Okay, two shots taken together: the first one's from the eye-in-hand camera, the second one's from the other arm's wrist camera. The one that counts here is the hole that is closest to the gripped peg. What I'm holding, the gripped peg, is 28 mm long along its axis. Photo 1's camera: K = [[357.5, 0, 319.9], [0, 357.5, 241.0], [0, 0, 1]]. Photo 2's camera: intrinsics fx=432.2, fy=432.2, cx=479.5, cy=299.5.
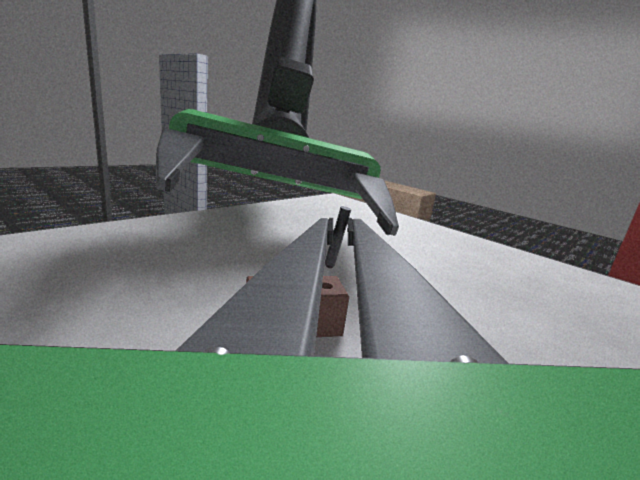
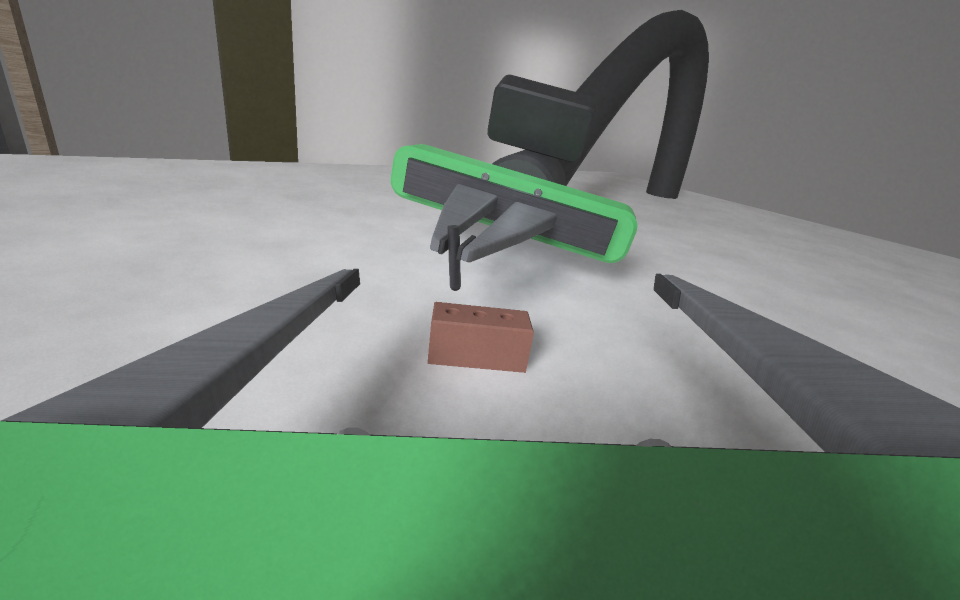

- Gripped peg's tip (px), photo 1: (328, 267)
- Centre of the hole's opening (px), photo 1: (326, 285)
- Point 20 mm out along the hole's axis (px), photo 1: (331, 244)
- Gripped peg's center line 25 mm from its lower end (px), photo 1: (344, 214)
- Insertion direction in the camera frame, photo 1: [-0.11, 0.93, 0.34]
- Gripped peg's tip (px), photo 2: (455, 290)
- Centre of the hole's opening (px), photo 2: (452, 311)
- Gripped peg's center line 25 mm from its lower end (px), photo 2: (453, 233)
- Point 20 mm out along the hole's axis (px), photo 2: (457, 268)
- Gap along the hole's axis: 9 mm
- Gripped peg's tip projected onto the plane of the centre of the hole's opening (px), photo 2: (453, 310)
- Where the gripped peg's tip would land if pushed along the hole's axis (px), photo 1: (326, 286)
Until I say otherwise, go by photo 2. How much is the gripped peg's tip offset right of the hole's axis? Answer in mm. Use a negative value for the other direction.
0
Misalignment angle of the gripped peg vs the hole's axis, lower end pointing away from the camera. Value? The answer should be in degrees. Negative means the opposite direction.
-2
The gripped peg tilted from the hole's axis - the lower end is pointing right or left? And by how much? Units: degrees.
Right, 8°
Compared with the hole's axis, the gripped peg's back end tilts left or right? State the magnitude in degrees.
Left, 8°
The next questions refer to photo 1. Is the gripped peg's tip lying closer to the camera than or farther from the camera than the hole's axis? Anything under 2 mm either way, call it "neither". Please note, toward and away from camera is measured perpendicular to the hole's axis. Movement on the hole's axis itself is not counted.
neither
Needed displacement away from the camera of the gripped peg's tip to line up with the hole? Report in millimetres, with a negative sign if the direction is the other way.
1
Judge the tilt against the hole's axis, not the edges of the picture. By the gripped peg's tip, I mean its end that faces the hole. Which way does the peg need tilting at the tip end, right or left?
Right
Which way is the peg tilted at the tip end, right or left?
Left
